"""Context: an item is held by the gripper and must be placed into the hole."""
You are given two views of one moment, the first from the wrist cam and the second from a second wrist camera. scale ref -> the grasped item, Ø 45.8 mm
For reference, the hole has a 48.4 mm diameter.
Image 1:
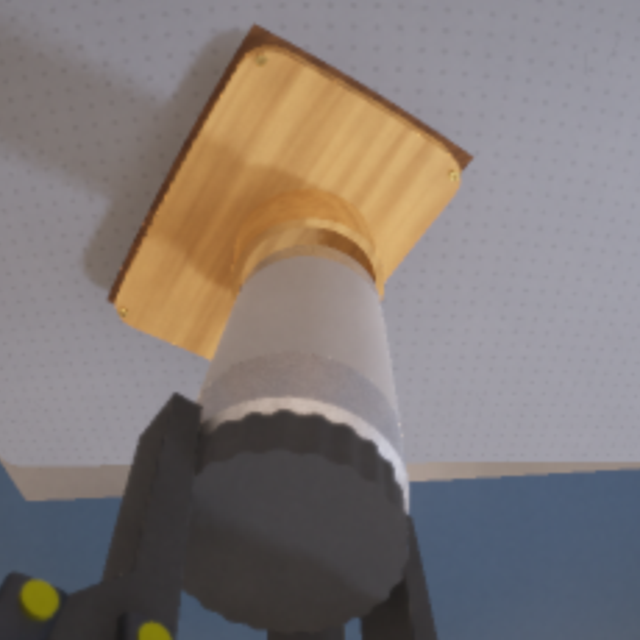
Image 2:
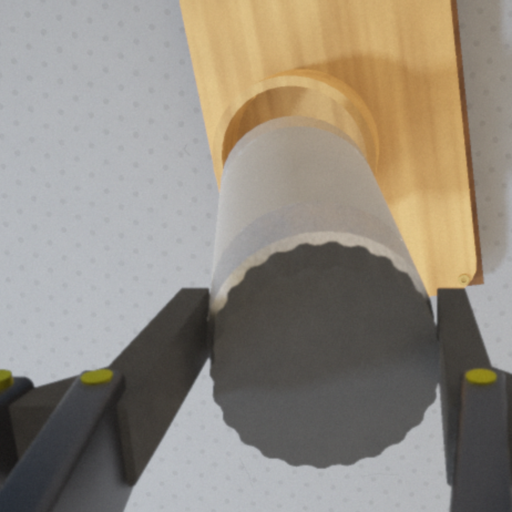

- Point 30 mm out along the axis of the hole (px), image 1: [311, 335]
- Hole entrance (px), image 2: [294, 160]
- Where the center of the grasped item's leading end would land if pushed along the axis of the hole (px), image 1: [306, 274]
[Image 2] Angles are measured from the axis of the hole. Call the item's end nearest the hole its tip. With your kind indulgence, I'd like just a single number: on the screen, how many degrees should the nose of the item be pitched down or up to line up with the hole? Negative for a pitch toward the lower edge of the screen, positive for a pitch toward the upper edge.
-6°
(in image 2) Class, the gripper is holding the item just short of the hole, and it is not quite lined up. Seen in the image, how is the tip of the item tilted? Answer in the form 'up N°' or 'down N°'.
up 6°
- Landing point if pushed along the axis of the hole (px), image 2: [306, 172]
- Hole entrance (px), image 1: [308, 288]
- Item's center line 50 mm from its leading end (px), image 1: [301, 385]
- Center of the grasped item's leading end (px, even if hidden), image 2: [297, 188]
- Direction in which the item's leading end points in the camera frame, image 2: [-0.18, -0.43, 0.88]
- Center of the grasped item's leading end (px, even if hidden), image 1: [309, 311]
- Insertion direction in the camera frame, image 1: [-0.03, -0.73, 0.68]
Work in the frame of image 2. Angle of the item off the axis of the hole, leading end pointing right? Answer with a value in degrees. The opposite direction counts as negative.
-10
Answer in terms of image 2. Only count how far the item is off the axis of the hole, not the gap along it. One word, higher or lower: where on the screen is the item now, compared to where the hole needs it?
lower
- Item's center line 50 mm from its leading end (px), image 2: [308, 250]
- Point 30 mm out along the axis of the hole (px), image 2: [280, 179]
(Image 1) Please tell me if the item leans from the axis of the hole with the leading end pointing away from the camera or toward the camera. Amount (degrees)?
Away, 11 deg
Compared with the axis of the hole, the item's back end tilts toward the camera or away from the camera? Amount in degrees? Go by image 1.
Toward, 11 deg
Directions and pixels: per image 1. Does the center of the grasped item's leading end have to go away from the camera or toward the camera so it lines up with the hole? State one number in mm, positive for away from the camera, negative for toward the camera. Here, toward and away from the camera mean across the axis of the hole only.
5.7
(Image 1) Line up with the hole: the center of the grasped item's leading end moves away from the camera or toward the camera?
Away
